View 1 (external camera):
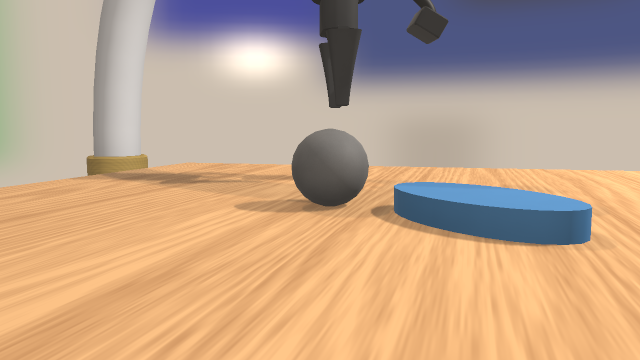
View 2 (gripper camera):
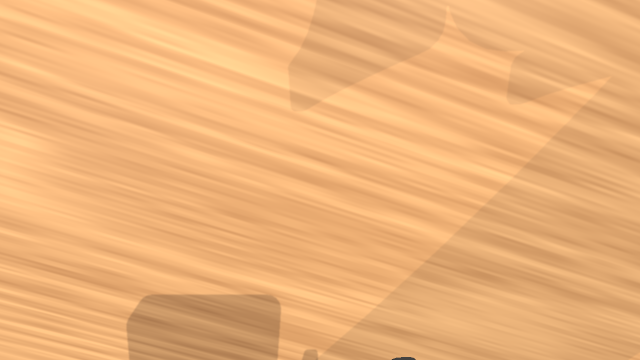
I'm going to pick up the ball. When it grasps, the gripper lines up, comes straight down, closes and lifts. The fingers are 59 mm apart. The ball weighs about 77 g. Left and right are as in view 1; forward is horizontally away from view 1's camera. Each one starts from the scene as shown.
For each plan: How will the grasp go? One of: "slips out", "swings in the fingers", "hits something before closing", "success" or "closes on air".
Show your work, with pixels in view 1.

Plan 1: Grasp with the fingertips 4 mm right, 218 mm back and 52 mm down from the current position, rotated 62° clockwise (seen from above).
Open fingertips: (321, 167) and (383, 163)
Their height above the table: 35 mm
Way in: clear.
The fingers overlap it by 18 mm from their tips.
They meet a corner or a slope.
That's too steep for friction to hold.
Answer: slips out

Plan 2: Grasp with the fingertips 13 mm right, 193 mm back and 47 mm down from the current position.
Open fingertips: (357, 154) and (370, 158)
Their height above the table: 40 mm
Way in: clear.
The fingers overlap it by 15 mm from their tips.
They meet a corner or a slope.
That's too steep for friction to hold.
Answer: slips out
